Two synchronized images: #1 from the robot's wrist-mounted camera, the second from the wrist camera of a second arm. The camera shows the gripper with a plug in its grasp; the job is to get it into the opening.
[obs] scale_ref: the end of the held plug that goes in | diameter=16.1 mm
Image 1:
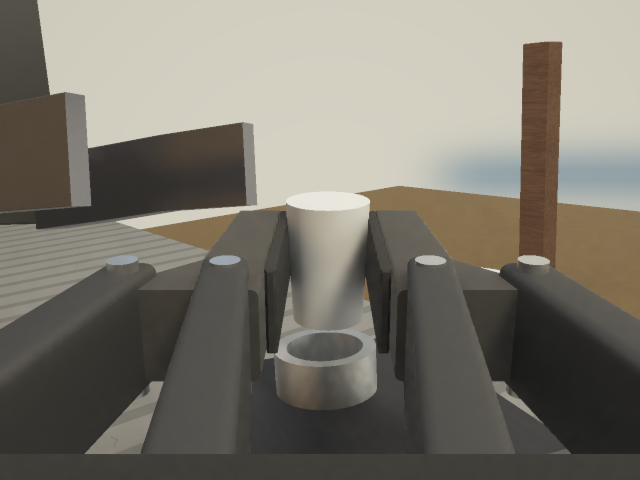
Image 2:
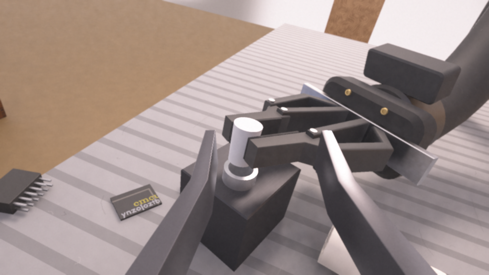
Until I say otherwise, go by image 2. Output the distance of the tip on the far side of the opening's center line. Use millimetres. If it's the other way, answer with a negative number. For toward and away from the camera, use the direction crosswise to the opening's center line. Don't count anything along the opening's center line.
0
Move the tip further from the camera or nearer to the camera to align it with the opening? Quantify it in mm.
0 mm
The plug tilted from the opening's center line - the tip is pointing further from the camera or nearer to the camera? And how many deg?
Nearer, 4.6°
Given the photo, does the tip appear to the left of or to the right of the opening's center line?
Left
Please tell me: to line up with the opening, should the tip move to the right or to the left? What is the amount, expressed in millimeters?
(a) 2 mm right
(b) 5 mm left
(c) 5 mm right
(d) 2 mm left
a
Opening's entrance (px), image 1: (324, 345)
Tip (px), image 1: (327, 316)
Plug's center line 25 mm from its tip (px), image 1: (327, 202)
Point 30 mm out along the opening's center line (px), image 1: (317, 208)
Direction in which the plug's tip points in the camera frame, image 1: [0.00, 0.96, 0.29]
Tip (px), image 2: (240, 159)
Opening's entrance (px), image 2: (241, 168)
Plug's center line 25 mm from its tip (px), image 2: (248, 125)
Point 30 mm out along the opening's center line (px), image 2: (248, 128)
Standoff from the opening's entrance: 6 mm
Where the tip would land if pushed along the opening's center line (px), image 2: (238, 167)
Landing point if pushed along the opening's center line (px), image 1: (329, 343)
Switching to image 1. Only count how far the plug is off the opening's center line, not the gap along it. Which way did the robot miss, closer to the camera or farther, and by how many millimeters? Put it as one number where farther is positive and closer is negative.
+1 mm
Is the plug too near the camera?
No
